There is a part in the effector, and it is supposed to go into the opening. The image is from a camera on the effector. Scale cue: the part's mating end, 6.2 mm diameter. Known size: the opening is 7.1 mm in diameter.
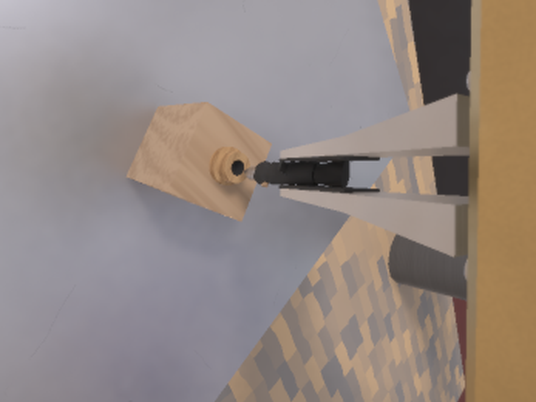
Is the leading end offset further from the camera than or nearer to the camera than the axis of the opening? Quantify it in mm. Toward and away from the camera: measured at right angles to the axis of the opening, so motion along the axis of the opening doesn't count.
2.9 mm further
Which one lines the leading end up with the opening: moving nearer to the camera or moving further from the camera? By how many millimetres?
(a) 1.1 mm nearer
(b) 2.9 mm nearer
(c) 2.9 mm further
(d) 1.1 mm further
b
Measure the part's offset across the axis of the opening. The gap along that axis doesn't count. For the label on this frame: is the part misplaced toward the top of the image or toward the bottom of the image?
Bottom
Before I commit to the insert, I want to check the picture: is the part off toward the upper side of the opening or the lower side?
It's off toward the lower side in the picture.
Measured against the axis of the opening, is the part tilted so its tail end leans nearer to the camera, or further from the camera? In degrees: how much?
12° further
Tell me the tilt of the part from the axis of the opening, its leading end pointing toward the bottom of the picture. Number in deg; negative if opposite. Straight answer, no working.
8
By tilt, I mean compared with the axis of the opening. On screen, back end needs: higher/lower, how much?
Lower, 8°
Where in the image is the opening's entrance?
[237, 167]
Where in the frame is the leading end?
[246, 173]
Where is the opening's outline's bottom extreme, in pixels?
[236, 175]
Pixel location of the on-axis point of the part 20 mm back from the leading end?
[283, 173]
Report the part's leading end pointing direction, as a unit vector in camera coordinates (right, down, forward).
[-0.78, -0.01, 0.63]
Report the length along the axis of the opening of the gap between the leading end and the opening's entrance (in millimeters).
2.9
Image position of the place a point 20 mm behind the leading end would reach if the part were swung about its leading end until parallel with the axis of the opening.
[276, 178]
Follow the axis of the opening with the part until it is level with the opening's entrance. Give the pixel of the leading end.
[242, 172]
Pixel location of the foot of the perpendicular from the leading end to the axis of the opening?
[241, 168]
